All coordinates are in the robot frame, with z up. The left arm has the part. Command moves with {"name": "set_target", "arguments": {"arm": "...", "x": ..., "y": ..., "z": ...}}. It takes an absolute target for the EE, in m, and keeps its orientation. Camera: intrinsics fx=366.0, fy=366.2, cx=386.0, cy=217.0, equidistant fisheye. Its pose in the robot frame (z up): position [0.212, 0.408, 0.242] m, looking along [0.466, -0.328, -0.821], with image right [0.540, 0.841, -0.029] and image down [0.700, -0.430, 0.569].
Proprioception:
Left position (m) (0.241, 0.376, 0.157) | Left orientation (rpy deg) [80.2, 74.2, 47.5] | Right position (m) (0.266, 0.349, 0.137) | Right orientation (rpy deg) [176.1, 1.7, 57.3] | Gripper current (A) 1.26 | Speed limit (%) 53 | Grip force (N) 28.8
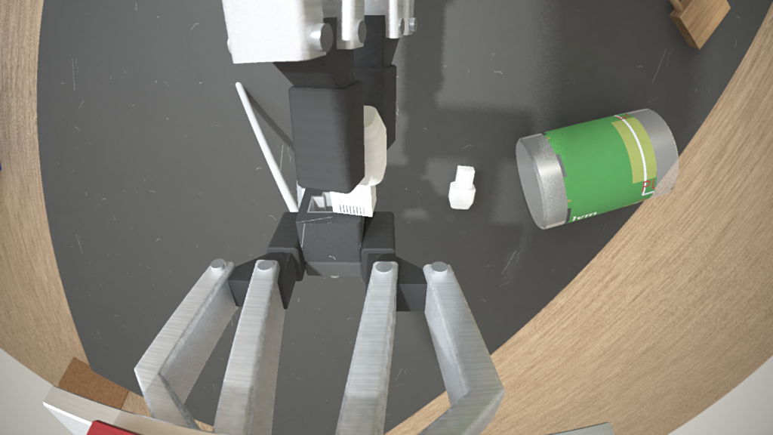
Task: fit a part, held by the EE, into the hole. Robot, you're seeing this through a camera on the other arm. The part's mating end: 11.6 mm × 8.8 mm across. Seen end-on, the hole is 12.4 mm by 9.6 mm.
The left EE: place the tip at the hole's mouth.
{"name": "set_target", "arguments": {"arm": "left", "x": 0.238, "y": 0.369, "z": 0.154}}
